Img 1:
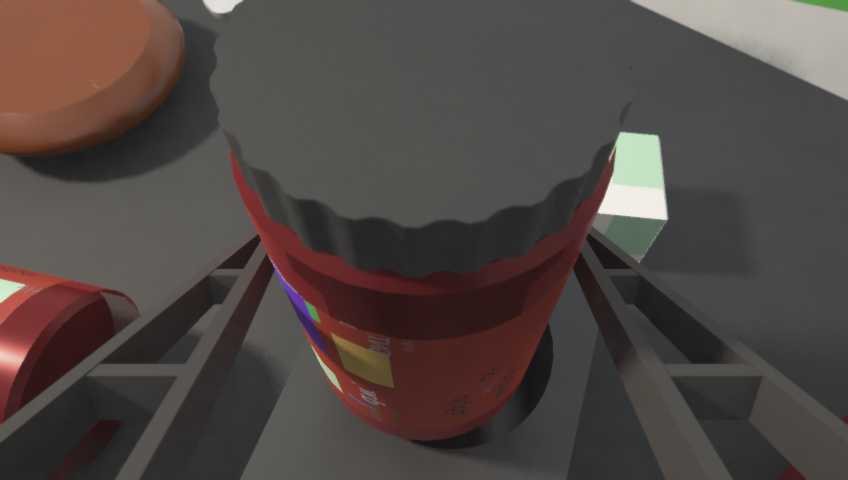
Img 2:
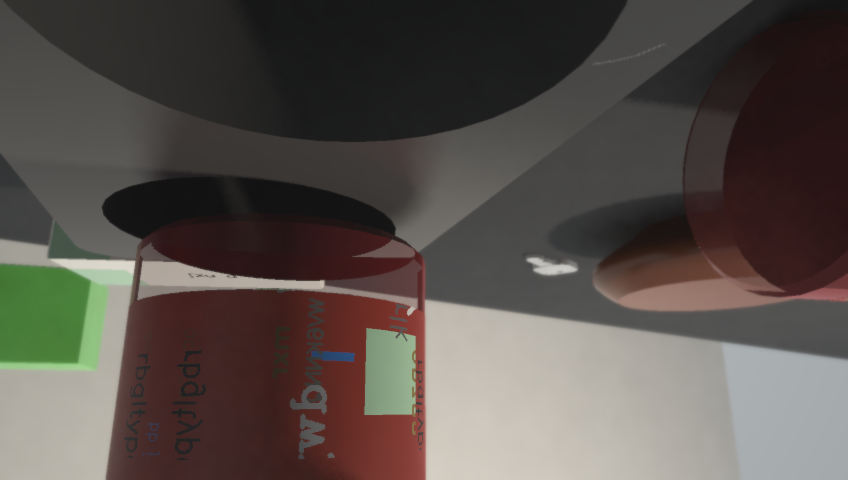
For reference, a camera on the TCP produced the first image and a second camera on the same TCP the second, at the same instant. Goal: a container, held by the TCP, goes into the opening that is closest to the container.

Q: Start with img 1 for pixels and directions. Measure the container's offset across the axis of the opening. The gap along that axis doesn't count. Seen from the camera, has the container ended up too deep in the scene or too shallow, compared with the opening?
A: Too shallow

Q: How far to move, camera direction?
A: 0.7 mm away from the camera.

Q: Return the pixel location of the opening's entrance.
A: (449, 341)

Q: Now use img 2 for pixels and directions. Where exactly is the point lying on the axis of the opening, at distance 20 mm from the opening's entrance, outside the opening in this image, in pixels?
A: (250, 321)

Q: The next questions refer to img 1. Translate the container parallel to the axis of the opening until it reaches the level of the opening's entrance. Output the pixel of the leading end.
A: (424, 342)

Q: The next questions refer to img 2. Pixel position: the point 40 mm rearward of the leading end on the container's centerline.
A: (276, 453)

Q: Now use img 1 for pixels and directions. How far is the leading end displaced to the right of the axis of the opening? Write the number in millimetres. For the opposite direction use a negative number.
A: -7.0

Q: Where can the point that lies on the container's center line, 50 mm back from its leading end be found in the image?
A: (424, 246)

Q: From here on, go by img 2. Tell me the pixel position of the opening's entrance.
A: (257, 229)

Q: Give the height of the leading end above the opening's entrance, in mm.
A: 5.7 mm

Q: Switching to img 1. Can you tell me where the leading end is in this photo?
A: (424, 335)

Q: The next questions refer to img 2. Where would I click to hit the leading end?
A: (288, 254)

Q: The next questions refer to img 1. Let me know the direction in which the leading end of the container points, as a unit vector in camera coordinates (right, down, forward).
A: [0.00, 0.51, 0.86]

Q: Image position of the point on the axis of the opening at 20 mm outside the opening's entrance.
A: (452, 313)

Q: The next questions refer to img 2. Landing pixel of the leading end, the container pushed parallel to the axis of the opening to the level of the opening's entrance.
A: (290, 228)

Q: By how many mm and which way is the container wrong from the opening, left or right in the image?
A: 6.8 mm right

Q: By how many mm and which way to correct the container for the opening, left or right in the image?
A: 6.8 mm left
